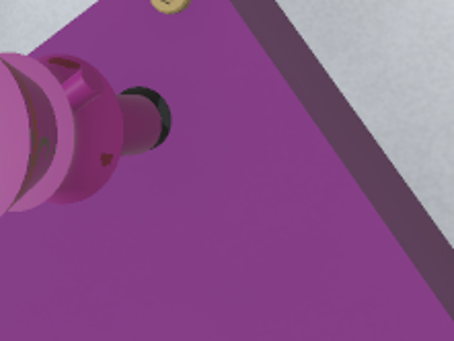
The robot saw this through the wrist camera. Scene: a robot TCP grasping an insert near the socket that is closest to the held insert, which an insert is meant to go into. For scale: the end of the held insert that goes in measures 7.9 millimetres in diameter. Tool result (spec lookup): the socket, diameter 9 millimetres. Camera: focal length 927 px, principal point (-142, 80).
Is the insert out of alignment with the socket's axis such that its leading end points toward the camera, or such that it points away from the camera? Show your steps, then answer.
Leading end at (135, 124)
20 mm back along its center line: (43, 129)
If it were straight, that would be at (61, 141)
The difference has a component of 16.1 px away from the camera
At about 7.72 px/mm, that's 16.1 / 7.72 = 2.1 mm
Its back end leans asin(2.1 / 20) = 6° that way, so its leading end points toward the camera
So: toward
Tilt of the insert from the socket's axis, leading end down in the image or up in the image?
down
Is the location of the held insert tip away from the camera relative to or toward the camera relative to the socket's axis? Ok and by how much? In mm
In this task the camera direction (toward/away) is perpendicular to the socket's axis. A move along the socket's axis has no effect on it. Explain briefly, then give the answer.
Leading end at (135, 124), socket at (139, 118)
Gap along the axis ≈ 7.1 mm
Pushed straight in, it lands at (157, 118)
Its miss has a component of 17.0 px toward the camera
Scale that way ≈ 6.96 px/mm
Offset = 17.0 / 6.96 = 2.4 mm
So: toward, 2.4 mm
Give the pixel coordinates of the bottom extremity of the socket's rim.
(148, 150)
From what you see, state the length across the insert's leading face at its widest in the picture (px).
60 px
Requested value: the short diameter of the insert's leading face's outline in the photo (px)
53 px
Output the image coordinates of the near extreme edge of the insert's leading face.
(162, 117)
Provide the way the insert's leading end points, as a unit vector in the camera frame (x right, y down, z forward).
[0.74, 0.00, 0.68]
